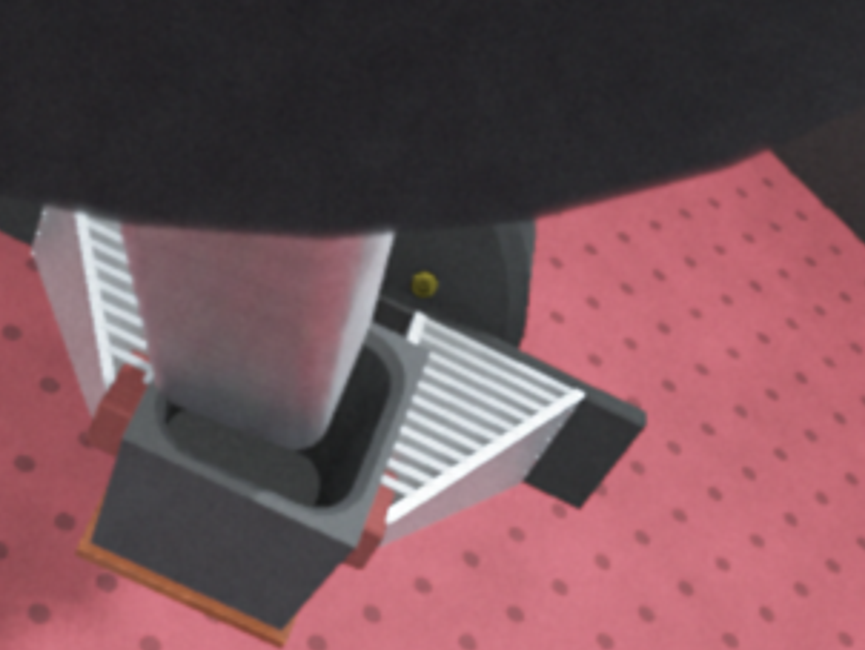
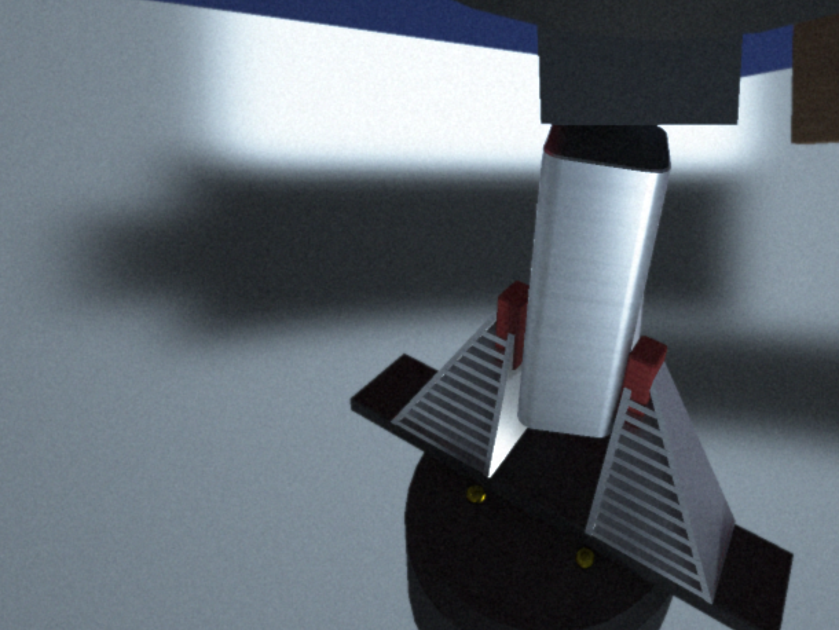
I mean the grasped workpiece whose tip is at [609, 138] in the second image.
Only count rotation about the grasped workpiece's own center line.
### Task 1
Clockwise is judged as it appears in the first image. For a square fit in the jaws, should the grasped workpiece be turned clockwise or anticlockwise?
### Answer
Anticlockwise
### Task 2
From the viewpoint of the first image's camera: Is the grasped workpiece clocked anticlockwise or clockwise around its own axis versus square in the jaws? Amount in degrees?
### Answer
Clockwise, 23 degrees
